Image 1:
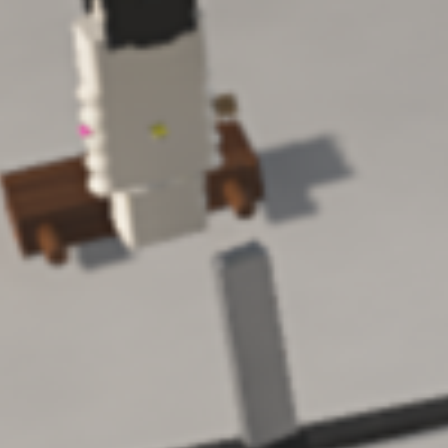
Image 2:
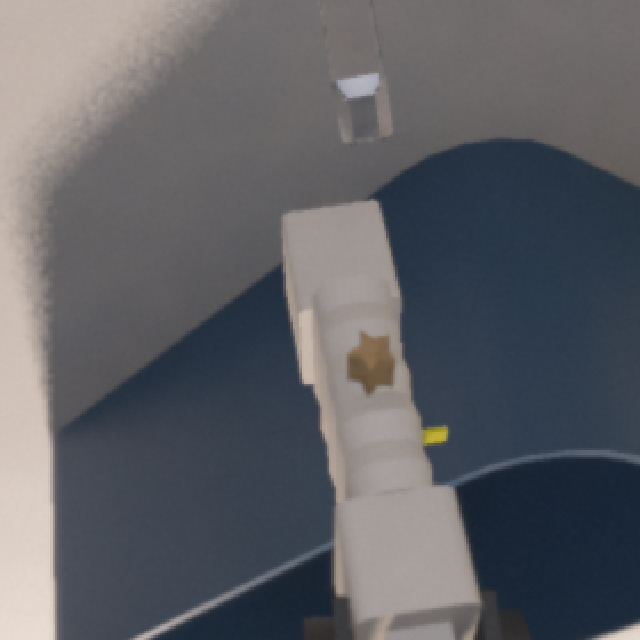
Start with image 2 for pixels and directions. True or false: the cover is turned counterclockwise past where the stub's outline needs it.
False
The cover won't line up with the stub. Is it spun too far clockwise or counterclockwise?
It's spun 7° too far clockwise.
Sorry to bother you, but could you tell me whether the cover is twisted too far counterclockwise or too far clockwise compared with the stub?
Clockwise
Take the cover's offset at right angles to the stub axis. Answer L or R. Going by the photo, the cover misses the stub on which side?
L
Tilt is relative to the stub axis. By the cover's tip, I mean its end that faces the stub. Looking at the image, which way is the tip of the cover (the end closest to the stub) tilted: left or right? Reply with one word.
left
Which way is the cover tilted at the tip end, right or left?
Left
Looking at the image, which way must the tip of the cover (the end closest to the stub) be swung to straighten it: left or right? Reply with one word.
right
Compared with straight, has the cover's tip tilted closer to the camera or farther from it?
Farther from the camera.
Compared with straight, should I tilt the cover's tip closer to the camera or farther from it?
Closer to the camera.
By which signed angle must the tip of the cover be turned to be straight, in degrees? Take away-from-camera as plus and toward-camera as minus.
-3°
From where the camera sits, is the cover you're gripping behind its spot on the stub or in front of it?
Behind
